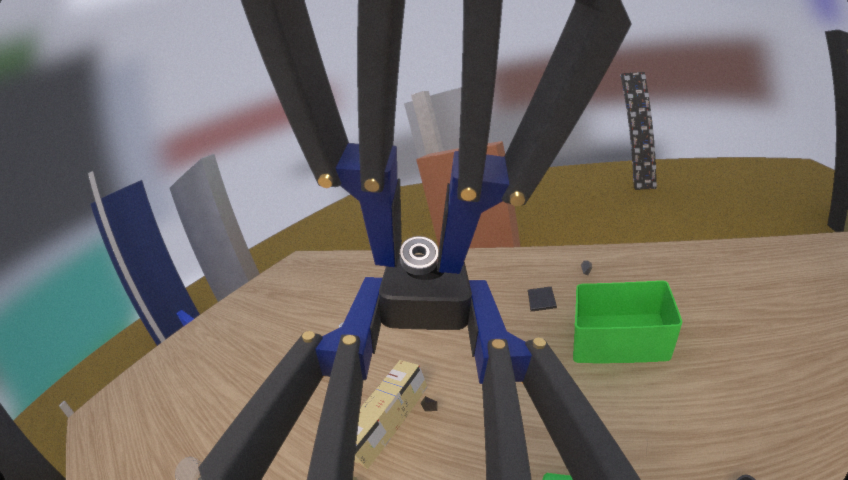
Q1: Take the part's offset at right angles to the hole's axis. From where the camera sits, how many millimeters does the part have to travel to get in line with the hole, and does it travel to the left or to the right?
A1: 3.0 mm, to the right
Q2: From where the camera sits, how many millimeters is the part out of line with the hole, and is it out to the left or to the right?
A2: 3.0 mm, to the left
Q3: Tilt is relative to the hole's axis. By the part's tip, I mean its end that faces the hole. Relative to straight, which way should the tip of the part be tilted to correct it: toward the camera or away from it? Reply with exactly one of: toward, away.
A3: toward
